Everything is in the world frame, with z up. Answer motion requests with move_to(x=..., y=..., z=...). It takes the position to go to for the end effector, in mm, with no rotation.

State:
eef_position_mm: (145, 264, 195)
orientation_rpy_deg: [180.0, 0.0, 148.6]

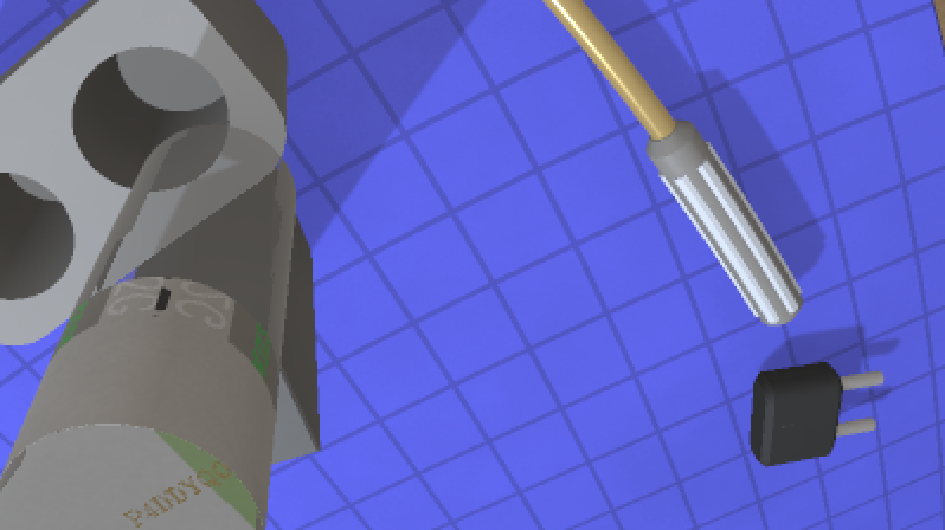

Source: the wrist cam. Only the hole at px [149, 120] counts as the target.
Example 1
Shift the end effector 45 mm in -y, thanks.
move_to(x=145, y=219, z=195)
